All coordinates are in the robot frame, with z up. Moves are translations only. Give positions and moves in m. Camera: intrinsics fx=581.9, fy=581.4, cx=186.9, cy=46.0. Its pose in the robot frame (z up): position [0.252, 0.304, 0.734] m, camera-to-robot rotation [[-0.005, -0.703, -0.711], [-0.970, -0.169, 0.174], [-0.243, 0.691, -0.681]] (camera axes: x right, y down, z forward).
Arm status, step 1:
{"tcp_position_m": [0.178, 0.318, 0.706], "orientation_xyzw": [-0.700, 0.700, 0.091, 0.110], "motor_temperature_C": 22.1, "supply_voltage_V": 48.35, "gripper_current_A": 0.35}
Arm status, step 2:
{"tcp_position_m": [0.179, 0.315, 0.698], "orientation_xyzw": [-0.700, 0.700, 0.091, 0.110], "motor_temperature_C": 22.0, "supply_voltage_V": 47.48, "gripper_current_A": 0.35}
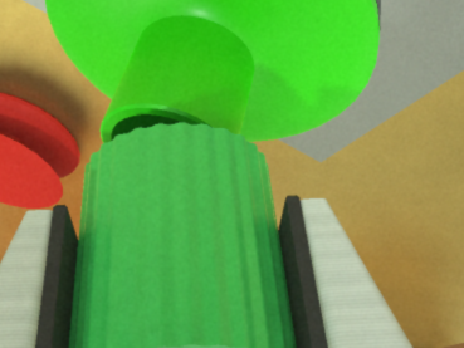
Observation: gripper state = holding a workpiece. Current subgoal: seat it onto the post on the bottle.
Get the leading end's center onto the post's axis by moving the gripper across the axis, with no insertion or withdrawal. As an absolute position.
[0.179, 0.318, 0.698]
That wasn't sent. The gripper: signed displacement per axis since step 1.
[0.001, -0.003, -0.008]
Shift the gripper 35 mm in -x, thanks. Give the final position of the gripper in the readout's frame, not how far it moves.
[0.144, 0.315, 0.698]
